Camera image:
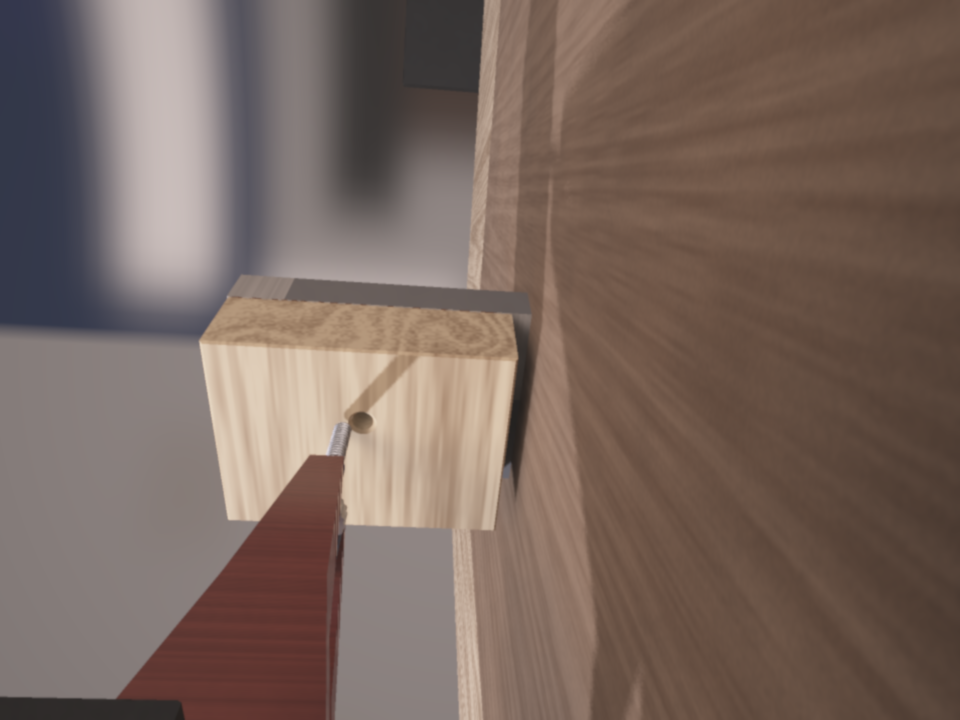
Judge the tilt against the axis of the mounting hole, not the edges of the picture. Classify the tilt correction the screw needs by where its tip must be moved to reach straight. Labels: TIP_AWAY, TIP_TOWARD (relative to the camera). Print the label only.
TIP_TOWARD

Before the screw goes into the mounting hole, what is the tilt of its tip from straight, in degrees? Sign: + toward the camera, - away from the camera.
-4°

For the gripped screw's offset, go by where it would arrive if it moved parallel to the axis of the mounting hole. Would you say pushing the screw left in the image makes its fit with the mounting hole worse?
Yes

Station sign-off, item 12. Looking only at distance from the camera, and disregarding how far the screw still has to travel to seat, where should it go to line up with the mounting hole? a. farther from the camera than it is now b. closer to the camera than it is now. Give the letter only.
b
